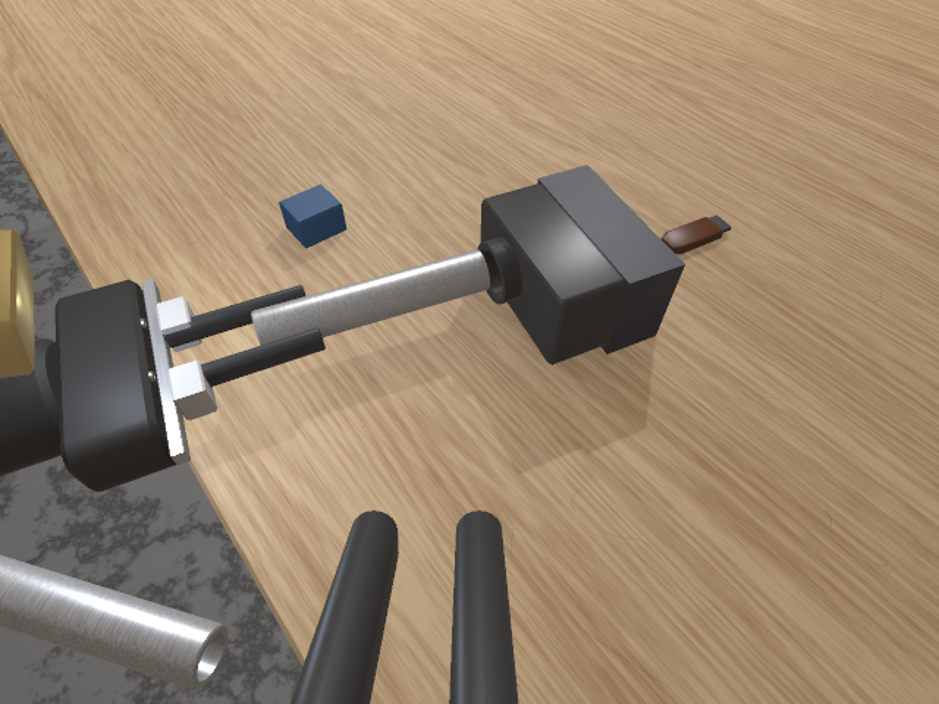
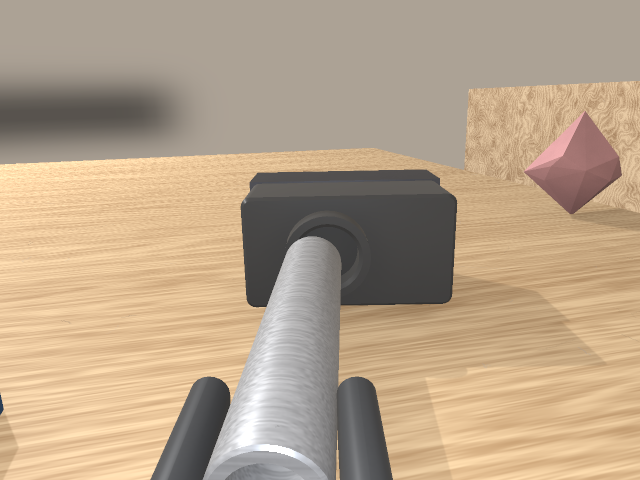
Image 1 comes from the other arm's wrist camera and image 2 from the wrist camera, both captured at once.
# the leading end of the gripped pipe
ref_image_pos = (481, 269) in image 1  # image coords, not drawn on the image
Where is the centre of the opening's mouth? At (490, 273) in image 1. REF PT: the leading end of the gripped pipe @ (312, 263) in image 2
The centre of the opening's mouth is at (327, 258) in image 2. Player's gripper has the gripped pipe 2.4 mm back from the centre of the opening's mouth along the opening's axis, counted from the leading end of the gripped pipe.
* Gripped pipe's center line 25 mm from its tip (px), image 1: (439, 281)
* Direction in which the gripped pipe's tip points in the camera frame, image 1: [0.93, -0.29, 0.23]
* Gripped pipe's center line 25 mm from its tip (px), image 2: (308, 286)
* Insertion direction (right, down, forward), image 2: [0.00, -0.27, 0.96]
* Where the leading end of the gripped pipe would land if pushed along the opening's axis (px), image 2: (313, 261)
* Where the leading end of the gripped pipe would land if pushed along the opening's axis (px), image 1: (485, 268)
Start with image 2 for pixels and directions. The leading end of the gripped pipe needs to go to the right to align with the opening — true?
Yes
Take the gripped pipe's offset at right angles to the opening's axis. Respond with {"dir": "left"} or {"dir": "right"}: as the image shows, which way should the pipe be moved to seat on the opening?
{"dir": "right"}
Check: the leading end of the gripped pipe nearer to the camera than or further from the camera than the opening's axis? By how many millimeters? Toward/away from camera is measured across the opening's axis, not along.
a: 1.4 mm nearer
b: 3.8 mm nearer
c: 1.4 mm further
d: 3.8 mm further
c
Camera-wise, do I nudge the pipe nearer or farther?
nearer
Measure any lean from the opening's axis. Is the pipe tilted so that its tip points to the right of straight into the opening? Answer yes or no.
yes
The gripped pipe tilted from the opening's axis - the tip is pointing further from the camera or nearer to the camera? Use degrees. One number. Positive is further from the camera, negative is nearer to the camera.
-0.7
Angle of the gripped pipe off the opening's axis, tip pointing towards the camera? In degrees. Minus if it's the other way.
+0.7
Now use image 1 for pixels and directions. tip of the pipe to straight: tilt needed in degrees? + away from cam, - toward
+2.4°
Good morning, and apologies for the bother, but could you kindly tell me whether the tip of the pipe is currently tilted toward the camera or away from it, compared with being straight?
Toward
